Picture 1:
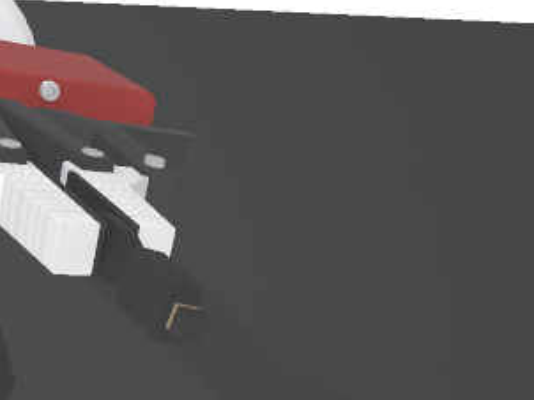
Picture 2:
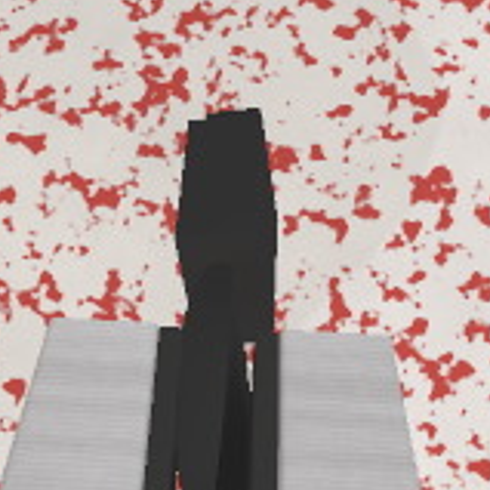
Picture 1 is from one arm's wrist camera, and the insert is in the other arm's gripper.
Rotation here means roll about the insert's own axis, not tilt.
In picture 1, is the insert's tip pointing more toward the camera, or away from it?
toward
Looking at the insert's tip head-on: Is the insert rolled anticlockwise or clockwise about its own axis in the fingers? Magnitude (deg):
clockwise, 11 deg
